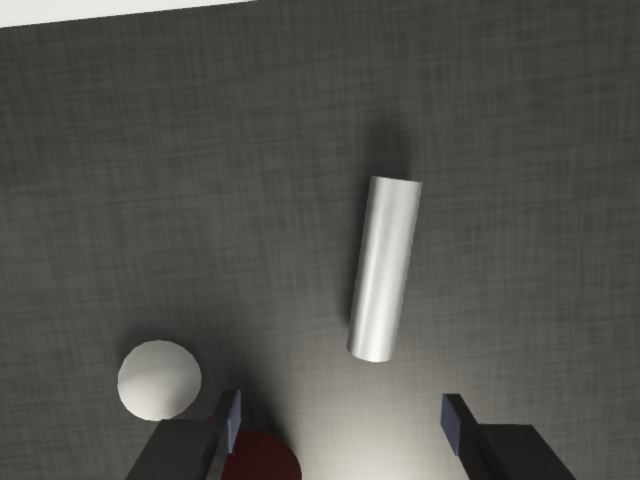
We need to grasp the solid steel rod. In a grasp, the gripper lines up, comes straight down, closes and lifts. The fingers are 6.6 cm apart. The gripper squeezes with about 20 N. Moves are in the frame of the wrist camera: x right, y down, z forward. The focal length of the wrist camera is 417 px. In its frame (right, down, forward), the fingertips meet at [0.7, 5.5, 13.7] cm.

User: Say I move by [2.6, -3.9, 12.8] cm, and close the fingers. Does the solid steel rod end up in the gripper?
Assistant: Yes.

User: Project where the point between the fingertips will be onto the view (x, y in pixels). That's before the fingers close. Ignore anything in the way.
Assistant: [372, 264]
